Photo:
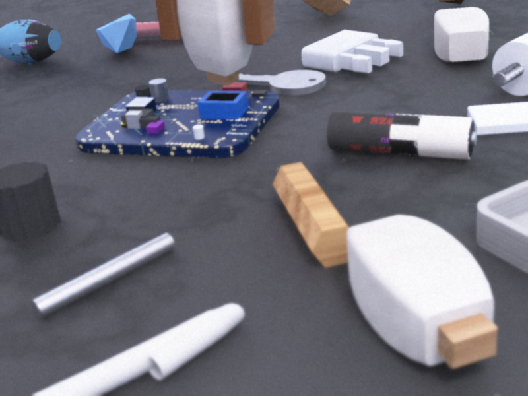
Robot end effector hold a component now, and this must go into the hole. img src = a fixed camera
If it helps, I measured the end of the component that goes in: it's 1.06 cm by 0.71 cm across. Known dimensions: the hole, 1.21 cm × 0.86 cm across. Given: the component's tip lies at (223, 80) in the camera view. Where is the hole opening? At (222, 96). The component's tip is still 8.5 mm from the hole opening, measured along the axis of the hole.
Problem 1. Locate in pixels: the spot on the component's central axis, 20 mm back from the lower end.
(217, 32)
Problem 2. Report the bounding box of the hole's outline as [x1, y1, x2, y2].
[204, 92, 239, 100]
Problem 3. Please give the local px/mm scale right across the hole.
2.4
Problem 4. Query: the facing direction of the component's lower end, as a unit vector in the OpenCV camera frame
[0.07, 0.83, 0.55]
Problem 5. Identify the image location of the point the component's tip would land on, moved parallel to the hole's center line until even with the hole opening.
(226, 100)
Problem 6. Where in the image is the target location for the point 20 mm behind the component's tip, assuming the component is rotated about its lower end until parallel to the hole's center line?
(216, 30)
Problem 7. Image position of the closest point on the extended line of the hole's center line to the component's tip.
(219, 76)
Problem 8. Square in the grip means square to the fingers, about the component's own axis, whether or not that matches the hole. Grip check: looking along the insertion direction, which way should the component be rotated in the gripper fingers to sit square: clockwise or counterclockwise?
Counterclockwise
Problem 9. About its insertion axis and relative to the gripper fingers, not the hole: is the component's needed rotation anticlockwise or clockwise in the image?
anticlockwise
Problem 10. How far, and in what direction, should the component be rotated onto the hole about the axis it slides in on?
21 degrees counterclockwise
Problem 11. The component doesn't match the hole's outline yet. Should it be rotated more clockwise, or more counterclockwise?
It should be rotated more counterclockwise.
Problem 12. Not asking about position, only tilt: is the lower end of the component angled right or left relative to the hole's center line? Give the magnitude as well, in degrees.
1 degree left
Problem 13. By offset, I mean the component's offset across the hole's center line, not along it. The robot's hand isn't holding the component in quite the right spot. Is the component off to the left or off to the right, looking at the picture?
It's off to the right.
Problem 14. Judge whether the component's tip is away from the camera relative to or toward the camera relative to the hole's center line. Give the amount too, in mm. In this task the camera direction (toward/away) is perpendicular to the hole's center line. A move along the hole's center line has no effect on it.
5.0 mm toward
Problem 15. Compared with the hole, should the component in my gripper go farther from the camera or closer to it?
It should go farther from the camera.
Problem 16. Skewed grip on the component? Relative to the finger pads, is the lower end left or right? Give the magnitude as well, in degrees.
0 degrees
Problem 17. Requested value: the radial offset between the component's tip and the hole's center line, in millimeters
5.1
